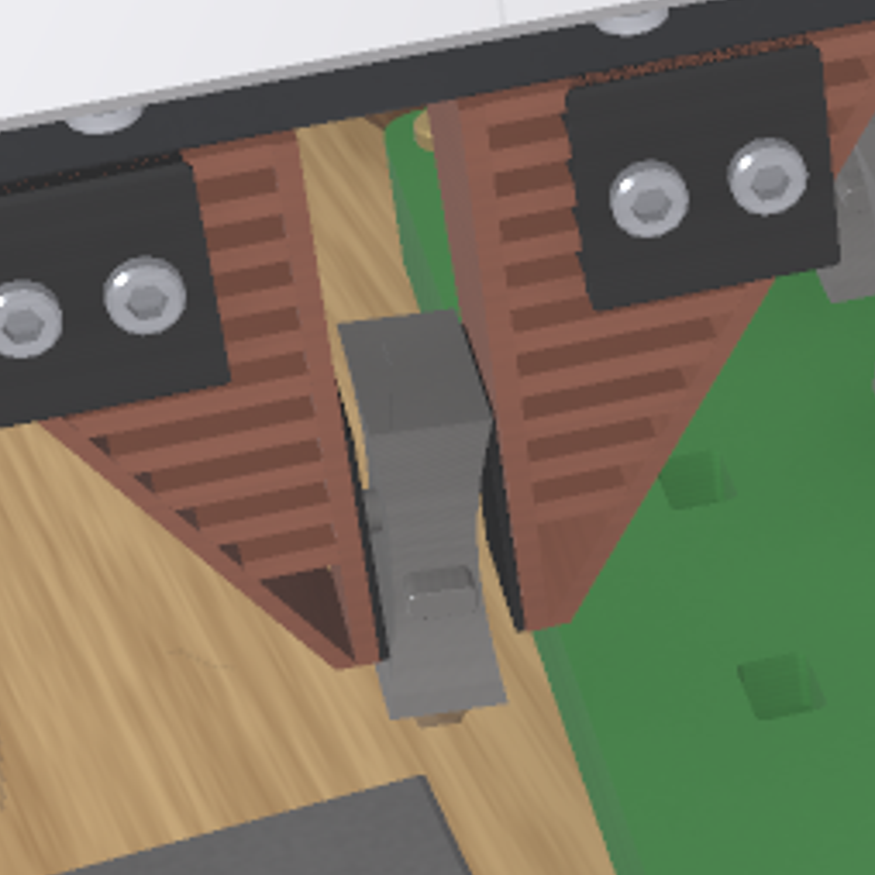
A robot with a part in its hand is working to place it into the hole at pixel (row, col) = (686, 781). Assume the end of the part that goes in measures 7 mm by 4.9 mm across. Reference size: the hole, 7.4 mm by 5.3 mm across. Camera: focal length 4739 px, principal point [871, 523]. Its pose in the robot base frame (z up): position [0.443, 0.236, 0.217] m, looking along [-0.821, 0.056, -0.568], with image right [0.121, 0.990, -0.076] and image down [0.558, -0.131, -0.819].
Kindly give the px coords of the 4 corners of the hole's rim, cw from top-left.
[734, 665], [804, 650], [828, 707], [757, 722]
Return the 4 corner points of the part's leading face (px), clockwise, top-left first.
[409, 694], [451, 688], [461, 722], [419, 728]
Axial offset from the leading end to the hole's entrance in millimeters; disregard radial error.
2.5 mm
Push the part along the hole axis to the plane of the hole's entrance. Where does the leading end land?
[439, 735]
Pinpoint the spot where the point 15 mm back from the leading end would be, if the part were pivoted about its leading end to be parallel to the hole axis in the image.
[408, 539]
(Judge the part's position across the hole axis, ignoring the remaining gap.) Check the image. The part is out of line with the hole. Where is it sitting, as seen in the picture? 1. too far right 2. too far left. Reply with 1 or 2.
2
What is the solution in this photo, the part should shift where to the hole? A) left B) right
B
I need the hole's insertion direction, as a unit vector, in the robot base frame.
[0.00, 0.00, -1.00]
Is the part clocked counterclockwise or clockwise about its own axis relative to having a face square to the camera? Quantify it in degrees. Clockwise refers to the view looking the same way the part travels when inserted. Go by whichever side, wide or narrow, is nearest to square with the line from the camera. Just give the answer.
7 degrees counterclockwise
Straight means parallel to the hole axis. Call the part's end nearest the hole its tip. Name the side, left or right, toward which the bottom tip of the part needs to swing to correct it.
right
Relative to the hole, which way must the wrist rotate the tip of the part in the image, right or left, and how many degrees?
Right, 4 degrees
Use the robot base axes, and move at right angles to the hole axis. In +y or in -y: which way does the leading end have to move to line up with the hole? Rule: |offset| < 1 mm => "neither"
+y
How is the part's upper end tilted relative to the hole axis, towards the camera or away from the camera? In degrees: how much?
1 degree away
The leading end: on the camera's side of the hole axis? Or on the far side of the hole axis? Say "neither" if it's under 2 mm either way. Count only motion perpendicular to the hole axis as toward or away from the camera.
neither
